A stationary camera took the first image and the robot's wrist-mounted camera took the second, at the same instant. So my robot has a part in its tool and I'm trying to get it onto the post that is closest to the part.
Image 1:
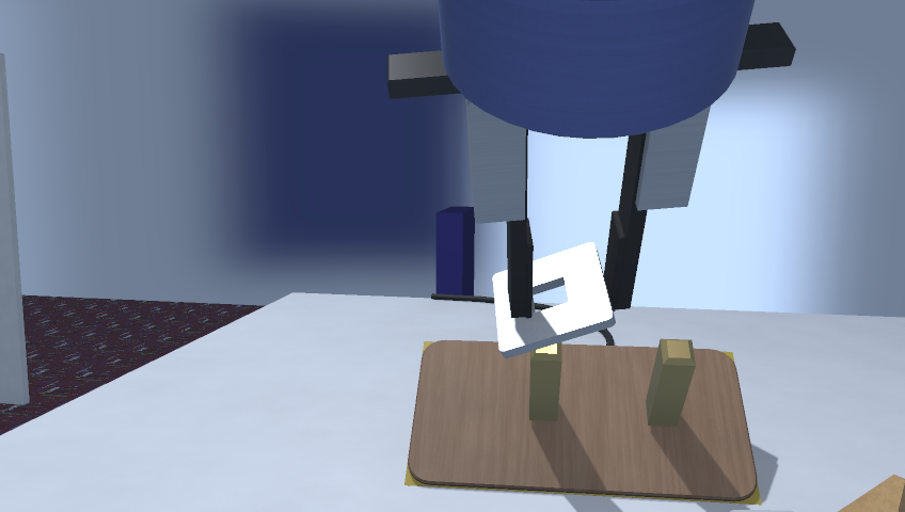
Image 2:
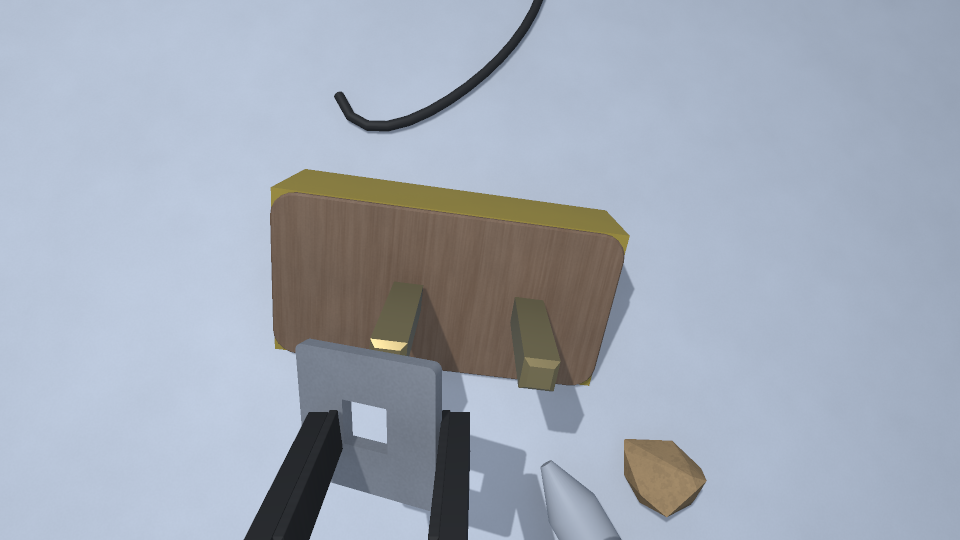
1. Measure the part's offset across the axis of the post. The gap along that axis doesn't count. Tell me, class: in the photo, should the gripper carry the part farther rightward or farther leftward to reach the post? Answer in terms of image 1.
It should carry it farther leftward.

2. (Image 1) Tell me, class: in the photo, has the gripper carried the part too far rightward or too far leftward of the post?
It has carried it too far rightward.

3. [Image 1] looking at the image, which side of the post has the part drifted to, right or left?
right

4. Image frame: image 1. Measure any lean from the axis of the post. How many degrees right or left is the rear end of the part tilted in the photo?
20.5° left.

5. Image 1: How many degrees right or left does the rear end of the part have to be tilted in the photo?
20.5° right.

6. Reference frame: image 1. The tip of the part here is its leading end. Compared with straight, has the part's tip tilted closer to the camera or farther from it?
Closer to the camera.

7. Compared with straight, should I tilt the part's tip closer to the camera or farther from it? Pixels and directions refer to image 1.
Farther from the camera.

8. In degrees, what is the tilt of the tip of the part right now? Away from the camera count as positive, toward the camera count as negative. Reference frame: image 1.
-4.4°

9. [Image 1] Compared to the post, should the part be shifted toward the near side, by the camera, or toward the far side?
Toward the far side, 1 mm.

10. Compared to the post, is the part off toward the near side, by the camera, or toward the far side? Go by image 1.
Toward the near side, 1 mm.

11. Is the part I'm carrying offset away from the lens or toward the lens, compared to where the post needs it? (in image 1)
It's offset toward the lens.

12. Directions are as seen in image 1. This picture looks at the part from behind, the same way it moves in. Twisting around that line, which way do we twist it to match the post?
Clockwise.

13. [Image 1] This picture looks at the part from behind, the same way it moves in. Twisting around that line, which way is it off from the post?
Counterclockwise.
